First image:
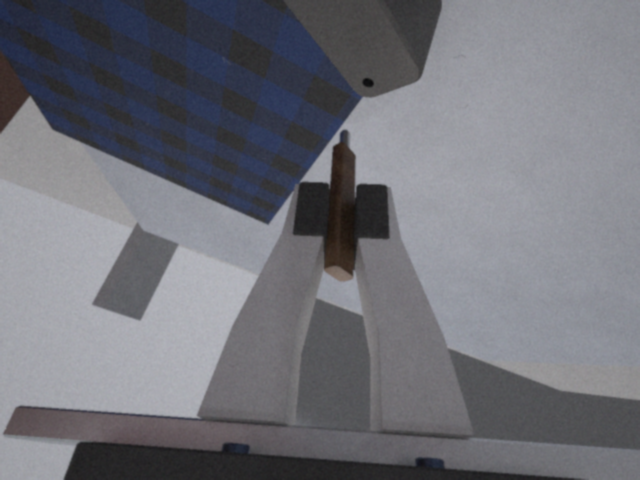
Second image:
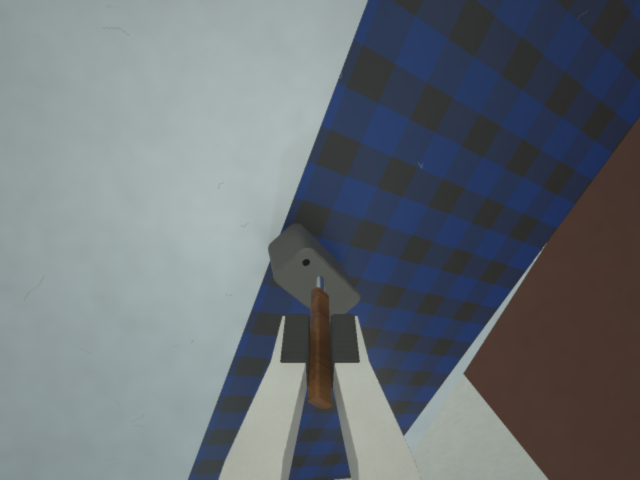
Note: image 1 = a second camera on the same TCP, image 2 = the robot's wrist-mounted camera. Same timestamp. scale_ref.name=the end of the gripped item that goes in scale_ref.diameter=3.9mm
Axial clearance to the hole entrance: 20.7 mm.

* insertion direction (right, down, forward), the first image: [0.31, -0.89, 0.34]
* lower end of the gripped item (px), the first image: (345, 132)
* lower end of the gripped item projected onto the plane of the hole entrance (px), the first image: (360, 88)
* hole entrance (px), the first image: (368, 82)
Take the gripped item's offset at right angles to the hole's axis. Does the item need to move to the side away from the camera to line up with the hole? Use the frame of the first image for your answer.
No
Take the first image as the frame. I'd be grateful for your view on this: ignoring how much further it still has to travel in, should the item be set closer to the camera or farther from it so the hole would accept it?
closer
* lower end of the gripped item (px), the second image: (320, 277)
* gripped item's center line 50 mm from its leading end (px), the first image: (339, 252)
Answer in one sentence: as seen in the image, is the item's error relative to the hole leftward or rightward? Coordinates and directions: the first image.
Its error is leftward.
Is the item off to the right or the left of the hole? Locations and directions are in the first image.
It's off to the left.
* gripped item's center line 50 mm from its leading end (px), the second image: (320, 382)
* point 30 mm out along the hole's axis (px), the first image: (344, 148)
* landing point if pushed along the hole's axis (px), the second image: (310, 256)
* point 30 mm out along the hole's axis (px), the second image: (320, 296)
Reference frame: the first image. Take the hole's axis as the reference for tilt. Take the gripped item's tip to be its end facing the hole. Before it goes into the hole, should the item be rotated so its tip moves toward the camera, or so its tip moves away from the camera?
It should be rotated so its tip moves toward the camera.
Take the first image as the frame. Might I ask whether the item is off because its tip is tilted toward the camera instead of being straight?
No
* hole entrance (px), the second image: (306, 262)
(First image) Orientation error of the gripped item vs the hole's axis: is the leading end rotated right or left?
left
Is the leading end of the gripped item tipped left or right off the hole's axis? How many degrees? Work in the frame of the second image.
right, 17°
